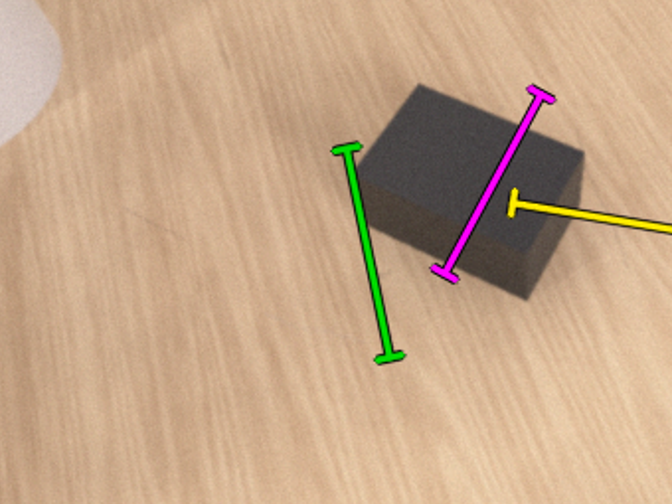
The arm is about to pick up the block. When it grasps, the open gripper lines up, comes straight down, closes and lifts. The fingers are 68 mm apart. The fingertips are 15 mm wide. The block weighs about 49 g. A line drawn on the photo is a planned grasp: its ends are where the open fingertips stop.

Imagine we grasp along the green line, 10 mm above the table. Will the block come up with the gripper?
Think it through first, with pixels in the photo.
Open fingertips: (346, 148) and (389, 357)
Way in: clear.
The fingers overlap it by 19 mm from their tips.
They meet a corner or a slope.
That's too steep for friction to hold.
Answer: No.
